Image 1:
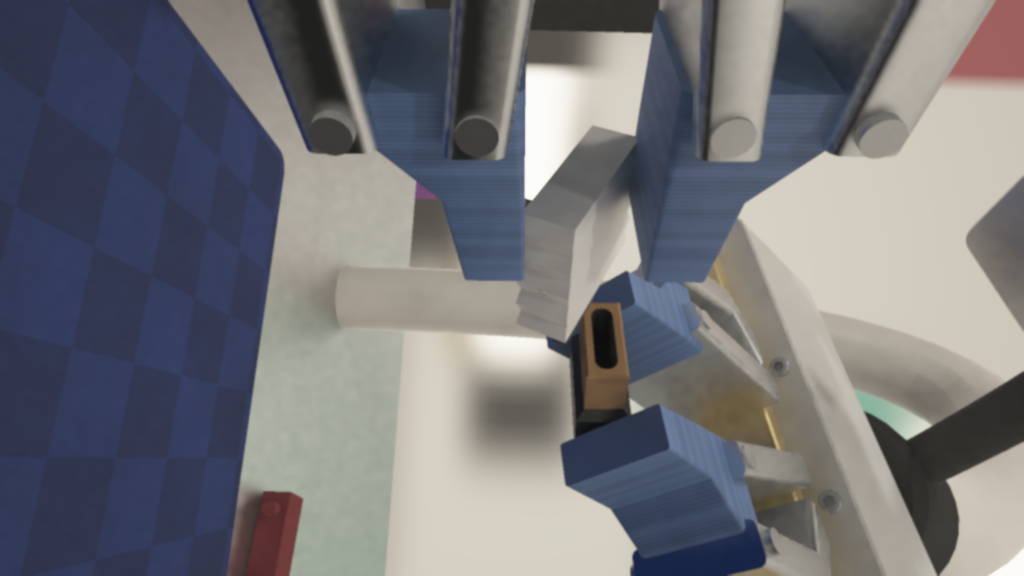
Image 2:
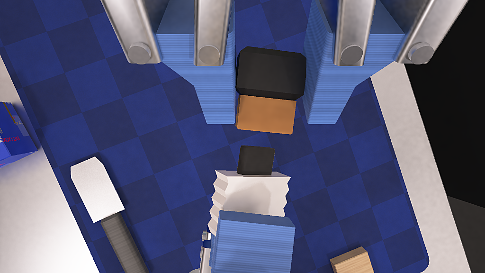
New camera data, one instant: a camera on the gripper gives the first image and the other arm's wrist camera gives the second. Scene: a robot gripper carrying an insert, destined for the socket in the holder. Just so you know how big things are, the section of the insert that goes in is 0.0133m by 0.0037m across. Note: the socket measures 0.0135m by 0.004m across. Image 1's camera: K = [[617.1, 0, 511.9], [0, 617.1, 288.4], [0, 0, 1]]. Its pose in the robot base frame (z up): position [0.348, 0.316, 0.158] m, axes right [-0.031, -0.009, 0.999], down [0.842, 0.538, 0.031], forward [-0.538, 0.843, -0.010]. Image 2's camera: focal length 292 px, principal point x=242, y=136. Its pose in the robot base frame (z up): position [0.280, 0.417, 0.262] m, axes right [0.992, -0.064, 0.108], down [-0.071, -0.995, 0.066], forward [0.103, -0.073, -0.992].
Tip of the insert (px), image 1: x=571, y=316
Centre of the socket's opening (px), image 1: x=604, y=337
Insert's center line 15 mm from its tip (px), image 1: x=577, y=251
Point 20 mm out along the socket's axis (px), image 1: x=612, y=257
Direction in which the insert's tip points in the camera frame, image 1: [0.01, 0.70, 0.71]
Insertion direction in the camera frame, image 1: [0.04, 0.67, 0.74]
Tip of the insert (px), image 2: x=258, y=147
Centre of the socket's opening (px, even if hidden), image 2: x=262, y=130
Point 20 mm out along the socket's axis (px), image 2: x=255, y=193
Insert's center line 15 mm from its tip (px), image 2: x=251, y=191
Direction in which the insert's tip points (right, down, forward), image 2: [0.14, -0.99, -0.07]
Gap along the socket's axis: 6.0 mm
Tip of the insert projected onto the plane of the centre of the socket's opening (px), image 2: x=260, y=128
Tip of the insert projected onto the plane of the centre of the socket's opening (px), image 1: x=570, y=338
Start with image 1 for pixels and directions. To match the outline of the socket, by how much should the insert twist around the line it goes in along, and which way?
Anticlockwise, 26°.
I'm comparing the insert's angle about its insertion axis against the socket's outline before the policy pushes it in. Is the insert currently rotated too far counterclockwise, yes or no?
No.
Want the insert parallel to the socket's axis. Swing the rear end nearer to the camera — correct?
Yes
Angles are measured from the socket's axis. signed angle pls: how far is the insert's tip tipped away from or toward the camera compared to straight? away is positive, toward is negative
-3°
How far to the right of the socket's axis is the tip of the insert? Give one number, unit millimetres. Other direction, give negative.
-5.8
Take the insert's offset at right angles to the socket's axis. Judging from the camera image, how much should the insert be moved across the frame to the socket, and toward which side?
5.8 mm toward the right
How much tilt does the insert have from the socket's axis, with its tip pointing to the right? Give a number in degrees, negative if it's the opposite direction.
-2
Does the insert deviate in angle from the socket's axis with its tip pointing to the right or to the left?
Left
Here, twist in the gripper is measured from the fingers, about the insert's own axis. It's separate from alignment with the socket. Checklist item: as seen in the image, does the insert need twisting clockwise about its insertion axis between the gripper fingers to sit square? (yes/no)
No
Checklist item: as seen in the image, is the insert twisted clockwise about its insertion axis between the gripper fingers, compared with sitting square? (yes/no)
Yes
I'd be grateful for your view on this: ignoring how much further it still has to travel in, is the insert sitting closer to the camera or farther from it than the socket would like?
closer
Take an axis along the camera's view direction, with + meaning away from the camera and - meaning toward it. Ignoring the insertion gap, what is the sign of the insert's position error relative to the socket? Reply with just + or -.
-
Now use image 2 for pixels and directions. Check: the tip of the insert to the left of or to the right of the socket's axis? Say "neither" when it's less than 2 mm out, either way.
neither
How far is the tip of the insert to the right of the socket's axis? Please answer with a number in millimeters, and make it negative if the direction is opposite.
-0.8
